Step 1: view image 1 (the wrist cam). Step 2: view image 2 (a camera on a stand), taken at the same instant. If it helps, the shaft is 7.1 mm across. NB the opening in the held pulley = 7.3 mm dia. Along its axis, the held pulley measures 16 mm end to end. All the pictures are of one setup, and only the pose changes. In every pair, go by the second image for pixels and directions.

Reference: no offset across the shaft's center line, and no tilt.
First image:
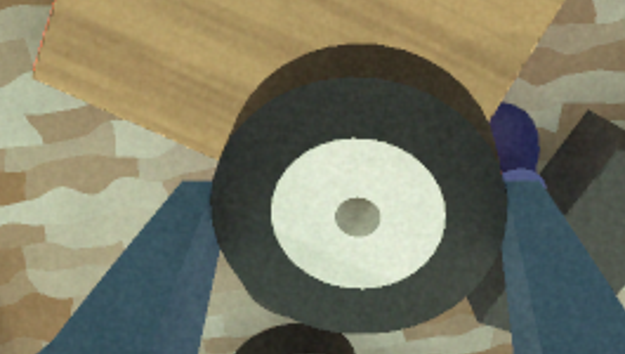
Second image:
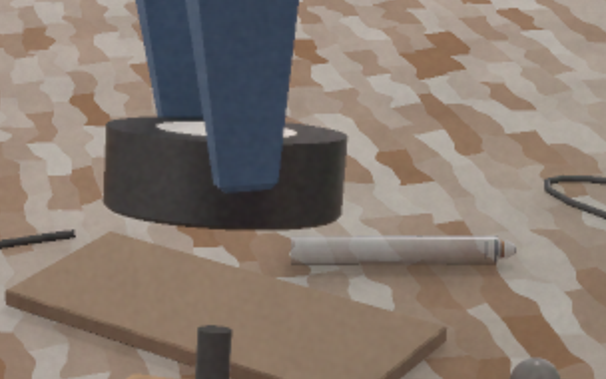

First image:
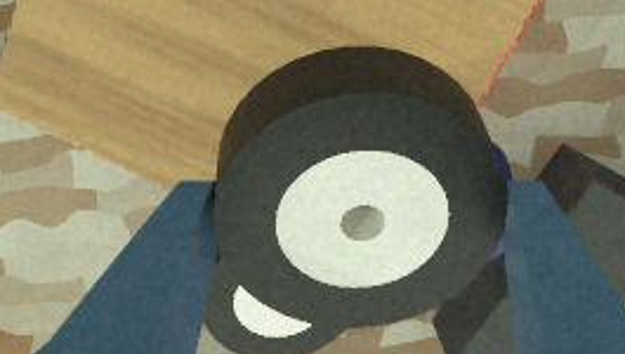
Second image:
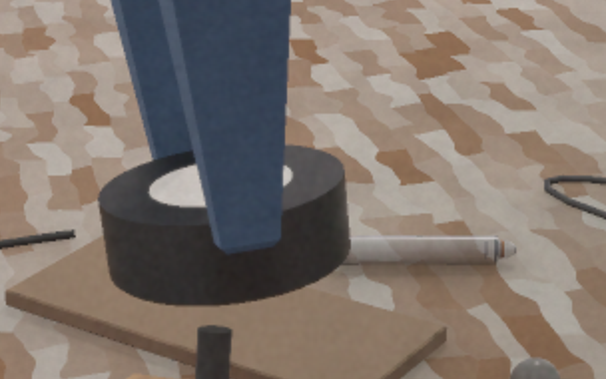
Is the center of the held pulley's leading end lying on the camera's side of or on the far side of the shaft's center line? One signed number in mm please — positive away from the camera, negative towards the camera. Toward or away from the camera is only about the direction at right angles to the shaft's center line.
-8
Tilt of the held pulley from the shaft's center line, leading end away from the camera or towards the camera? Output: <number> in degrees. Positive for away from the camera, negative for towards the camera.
10
